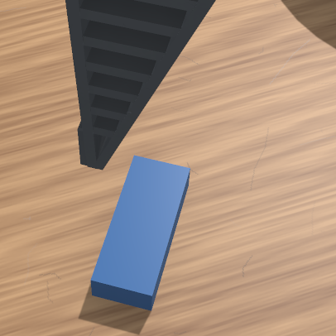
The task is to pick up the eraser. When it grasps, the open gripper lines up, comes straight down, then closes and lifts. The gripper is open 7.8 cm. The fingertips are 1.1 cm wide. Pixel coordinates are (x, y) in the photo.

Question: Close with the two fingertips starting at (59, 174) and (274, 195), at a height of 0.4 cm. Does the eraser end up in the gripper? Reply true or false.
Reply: true
